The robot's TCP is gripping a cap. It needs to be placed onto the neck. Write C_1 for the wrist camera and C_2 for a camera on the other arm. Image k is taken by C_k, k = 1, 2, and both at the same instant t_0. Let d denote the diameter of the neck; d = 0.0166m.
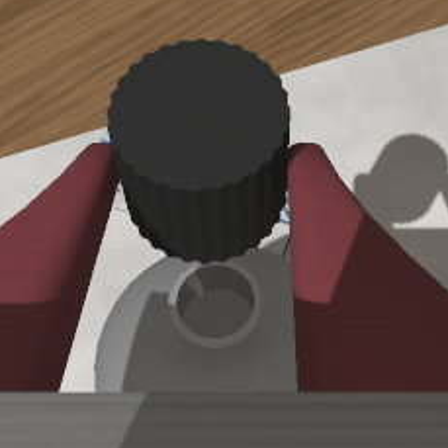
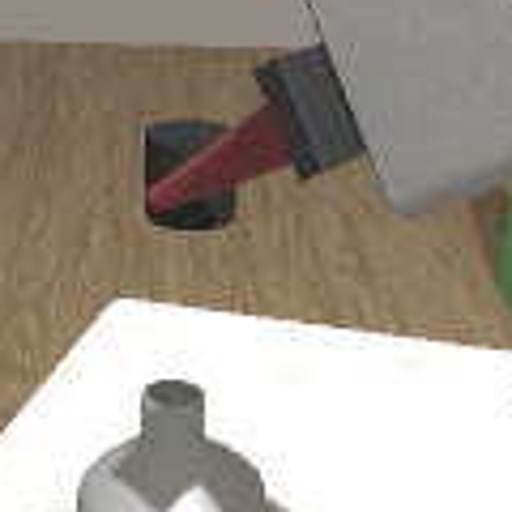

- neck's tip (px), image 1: (215, 300)
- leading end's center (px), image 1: (206, 189)
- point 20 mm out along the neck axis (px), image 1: (210, 250)
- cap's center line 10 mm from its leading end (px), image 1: (202, 149)
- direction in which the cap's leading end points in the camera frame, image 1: [0.00, 0.57, 0.82]
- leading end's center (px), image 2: (190, 214)
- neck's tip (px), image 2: (172, 393)
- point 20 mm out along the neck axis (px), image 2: (172, 320)
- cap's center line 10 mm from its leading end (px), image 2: (191, 171)
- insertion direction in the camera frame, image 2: [-0.04, 0.81, 0.58]
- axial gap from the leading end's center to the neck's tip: 47.4 mm
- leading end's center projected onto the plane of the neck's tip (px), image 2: (188, 397)
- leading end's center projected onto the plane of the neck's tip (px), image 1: (220, 325)

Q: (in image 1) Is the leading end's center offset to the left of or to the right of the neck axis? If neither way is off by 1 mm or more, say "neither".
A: neither

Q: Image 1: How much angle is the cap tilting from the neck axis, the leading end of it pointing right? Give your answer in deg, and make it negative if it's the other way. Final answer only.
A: 0.0

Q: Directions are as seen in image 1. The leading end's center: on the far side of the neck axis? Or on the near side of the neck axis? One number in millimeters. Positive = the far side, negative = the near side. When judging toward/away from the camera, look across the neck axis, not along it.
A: -4.5

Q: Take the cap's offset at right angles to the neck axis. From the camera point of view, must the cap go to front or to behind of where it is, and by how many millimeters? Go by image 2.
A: To behind, 1.8 mm

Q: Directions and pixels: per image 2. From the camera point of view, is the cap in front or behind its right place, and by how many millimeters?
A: In front, 1.8 mm
